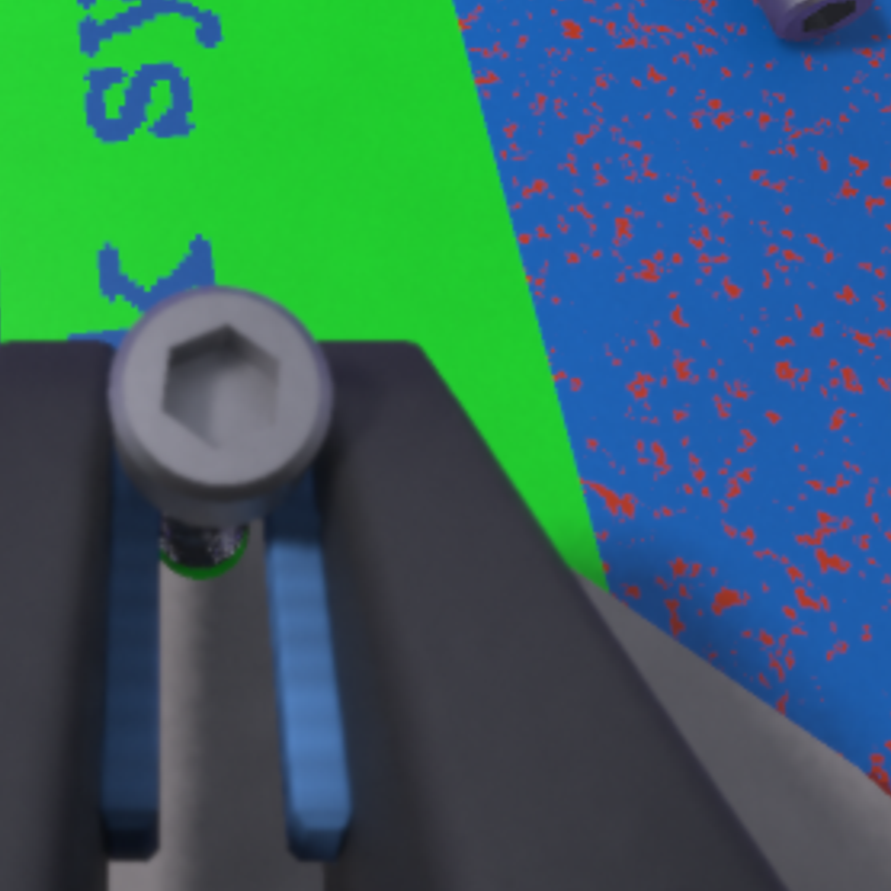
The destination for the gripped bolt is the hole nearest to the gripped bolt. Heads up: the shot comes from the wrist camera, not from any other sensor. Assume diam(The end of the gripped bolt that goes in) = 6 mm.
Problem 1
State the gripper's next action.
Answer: It's lined up and straight, so slide it straight in.
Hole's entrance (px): (199, 527)
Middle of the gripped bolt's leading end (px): (198, 522)
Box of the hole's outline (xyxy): [149, 476, 249, 579]
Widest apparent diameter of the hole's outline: 103 px
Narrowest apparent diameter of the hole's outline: 99 px
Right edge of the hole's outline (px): (249, 527)
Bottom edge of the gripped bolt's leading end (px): (199, 570)
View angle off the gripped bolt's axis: 11 degrees
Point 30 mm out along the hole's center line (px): (218, 395)
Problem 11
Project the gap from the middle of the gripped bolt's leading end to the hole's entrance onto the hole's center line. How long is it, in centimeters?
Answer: Unclear from nearly end-on: probably 0 to 0.6 cm. A look from the side would help.
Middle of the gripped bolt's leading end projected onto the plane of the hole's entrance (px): (198, 527)
